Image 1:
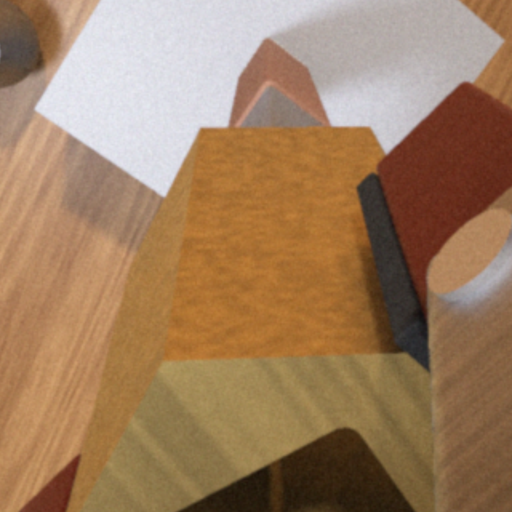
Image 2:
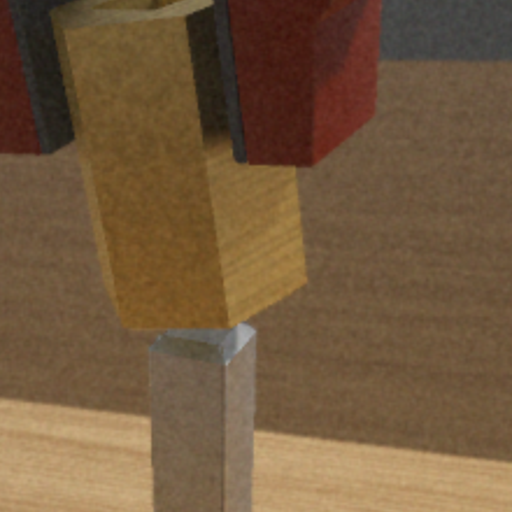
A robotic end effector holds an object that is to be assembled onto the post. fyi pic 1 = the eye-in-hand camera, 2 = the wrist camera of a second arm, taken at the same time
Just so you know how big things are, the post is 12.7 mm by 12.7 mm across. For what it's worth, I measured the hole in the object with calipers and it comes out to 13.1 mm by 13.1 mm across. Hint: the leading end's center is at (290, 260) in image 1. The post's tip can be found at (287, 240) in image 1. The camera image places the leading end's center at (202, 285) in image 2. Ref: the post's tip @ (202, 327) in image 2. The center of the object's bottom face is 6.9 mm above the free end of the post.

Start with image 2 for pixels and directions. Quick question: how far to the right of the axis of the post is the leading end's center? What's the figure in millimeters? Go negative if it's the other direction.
0
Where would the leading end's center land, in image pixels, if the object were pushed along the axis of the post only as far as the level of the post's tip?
(202, 328)
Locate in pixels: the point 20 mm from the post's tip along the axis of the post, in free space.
(202, 200)
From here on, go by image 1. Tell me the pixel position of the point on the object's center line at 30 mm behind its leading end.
(303, 433)
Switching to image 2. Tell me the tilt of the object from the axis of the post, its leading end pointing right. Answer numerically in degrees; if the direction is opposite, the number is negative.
+8
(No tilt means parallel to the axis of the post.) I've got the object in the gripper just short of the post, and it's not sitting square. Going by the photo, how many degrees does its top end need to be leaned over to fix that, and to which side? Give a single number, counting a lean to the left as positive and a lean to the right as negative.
-8°
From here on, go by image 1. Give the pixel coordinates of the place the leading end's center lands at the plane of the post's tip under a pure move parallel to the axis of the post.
(288, 241)
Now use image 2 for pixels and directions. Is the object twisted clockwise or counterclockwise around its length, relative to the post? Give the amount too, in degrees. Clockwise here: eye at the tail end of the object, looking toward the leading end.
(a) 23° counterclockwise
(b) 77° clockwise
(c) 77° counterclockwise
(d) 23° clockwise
d
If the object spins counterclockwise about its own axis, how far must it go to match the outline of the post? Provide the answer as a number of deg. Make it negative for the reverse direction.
+23
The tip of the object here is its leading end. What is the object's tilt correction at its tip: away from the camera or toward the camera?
The tip needs 2° toward the camera.
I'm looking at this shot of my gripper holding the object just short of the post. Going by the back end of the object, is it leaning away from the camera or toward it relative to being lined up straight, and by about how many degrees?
Toward the camera, 2°
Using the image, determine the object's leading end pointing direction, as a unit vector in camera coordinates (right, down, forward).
[0.20, 0.87, 0.46]
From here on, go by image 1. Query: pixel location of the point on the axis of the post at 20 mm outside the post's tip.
(293, 302)
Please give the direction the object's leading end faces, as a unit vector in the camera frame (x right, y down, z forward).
[-0.13, -0.55, 0.83]
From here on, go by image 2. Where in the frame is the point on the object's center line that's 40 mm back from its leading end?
(158, 9)
